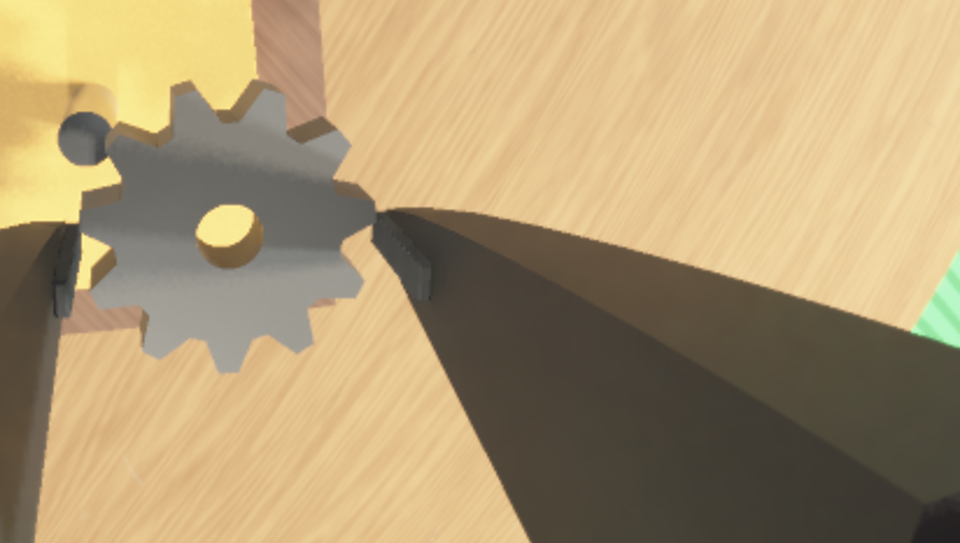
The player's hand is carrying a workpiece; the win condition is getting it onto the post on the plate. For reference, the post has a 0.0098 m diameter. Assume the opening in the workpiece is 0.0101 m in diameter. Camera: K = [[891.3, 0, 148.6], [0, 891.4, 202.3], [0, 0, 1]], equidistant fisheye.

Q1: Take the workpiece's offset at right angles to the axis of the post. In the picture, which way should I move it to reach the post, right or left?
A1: left

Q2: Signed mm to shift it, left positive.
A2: 22 mm

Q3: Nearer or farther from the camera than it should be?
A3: farther

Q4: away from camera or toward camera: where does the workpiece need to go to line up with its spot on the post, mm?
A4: toward camera, 11 mm
